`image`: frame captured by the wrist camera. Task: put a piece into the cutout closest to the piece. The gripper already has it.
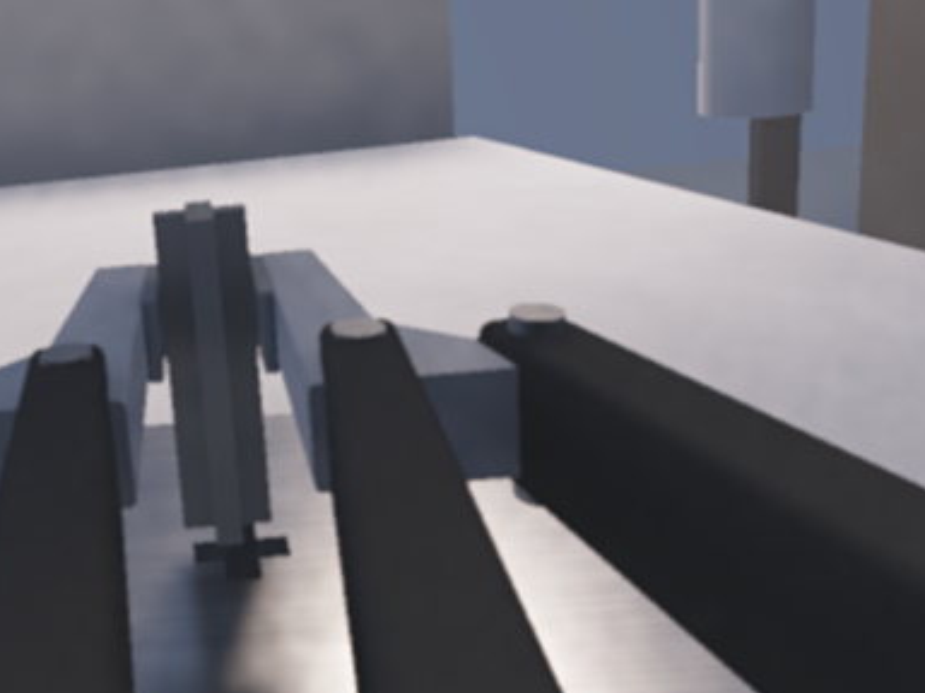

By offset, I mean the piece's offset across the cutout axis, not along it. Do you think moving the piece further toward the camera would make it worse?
No

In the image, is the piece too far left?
Yes

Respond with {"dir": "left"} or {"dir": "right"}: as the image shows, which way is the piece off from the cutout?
{"dir": "left"}
